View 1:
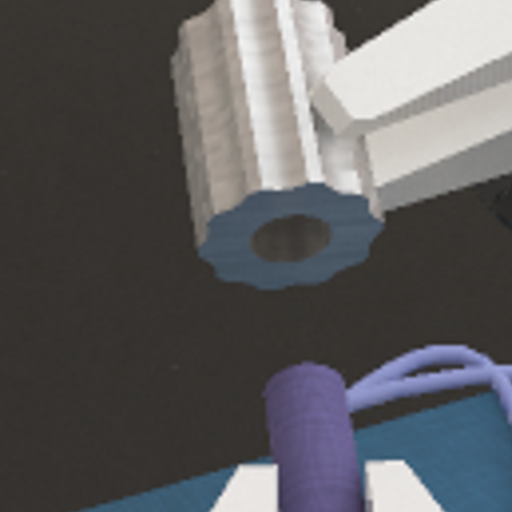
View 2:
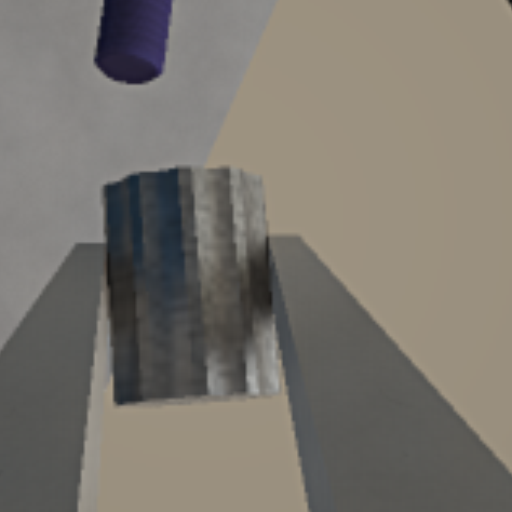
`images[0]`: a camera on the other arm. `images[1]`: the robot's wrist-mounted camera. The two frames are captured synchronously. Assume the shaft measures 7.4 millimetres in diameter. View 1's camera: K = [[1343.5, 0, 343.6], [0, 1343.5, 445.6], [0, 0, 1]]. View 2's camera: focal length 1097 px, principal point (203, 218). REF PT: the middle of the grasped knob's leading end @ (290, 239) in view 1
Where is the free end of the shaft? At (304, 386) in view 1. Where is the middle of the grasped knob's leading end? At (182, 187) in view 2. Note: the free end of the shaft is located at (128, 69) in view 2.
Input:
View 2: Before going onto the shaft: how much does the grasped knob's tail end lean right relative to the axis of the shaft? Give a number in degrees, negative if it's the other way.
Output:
+11

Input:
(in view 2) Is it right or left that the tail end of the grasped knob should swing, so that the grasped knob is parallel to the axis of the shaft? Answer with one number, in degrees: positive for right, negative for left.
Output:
-11

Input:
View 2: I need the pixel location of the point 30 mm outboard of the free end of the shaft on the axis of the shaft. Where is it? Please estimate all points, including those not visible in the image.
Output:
(89, 342)

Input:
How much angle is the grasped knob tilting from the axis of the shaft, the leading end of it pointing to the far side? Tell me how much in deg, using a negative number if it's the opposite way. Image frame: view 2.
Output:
-9

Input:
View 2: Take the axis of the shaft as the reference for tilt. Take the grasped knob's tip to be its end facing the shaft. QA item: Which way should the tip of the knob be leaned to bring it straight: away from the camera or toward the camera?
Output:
The tip should be leaned 9° away from the camera.

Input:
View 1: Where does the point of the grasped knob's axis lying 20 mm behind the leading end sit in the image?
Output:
(261, 71)

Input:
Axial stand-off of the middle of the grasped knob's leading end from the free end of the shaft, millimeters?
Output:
10.9 mm

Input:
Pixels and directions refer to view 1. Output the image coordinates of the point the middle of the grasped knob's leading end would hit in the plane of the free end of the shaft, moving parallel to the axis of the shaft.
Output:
(304, 324)

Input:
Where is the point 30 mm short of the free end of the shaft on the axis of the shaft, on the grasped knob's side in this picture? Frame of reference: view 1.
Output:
(272, 176)

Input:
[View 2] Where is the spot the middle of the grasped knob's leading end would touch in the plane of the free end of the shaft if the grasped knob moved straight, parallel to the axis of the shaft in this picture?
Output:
(192, 96)

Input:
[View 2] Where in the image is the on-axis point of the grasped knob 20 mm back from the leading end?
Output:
(195, 376)

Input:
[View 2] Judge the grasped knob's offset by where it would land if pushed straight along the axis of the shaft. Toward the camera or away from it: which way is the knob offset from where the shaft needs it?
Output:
Away

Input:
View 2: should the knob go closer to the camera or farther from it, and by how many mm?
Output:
closer to the camera, 4.0 mm
